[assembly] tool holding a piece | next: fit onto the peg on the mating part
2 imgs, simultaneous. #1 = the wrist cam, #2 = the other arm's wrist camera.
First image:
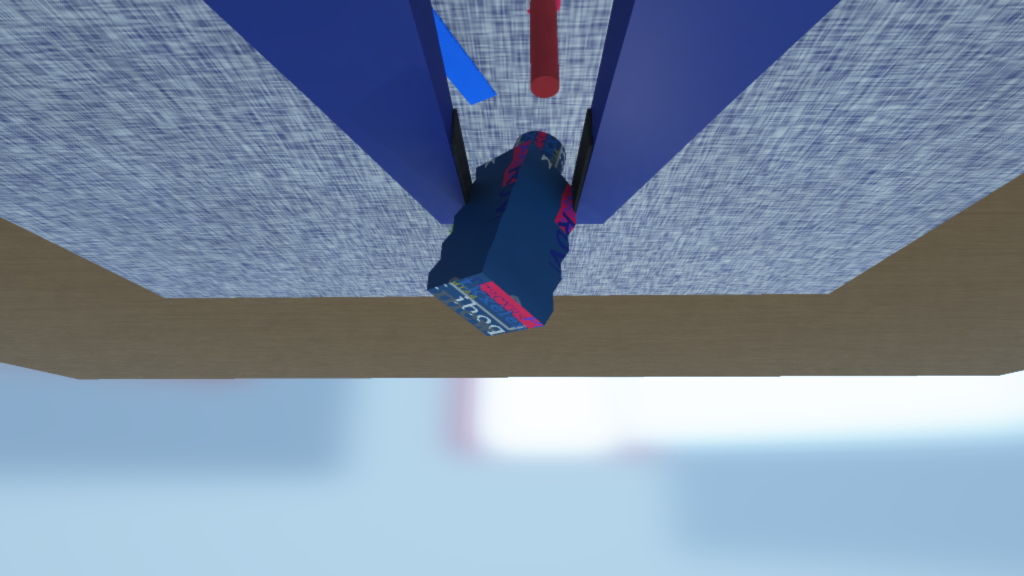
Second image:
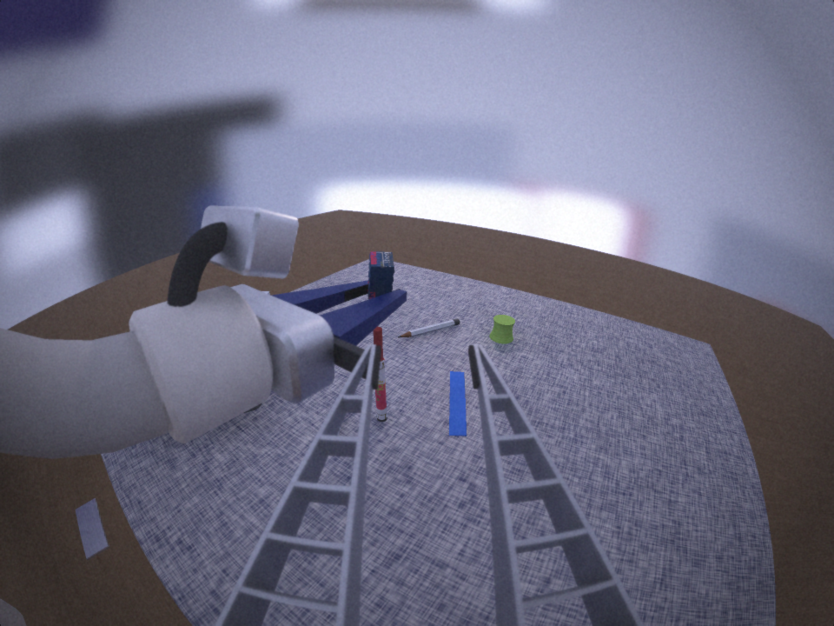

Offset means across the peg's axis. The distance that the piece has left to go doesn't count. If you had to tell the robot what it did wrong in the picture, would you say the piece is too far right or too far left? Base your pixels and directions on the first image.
I'd say it's too far left.
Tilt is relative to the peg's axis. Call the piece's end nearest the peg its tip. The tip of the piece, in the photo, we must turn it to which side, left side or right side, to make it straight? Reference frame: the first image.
left
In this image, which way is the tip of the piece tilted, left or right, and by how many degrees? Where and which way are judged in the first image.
Right, 14 degrees
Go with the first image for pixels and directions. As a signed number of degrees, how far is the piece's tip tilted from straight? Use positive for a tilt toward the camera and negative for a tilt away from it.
-12°
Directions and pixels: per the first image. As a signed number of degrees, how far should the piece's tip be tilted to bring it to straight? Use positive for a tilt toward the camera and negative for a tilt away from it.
+12°
